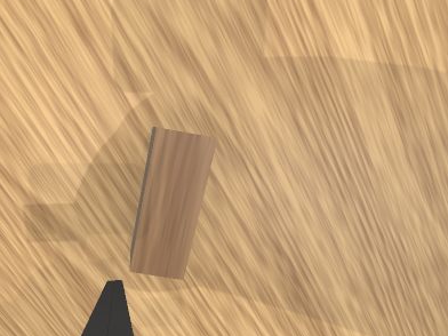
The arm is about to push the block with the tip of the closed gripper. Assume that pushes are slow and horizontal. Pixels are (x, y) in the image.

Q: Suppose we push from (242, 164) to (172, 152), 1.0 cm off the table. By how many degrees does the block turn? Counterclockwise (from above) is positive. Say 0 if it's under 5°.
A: 27
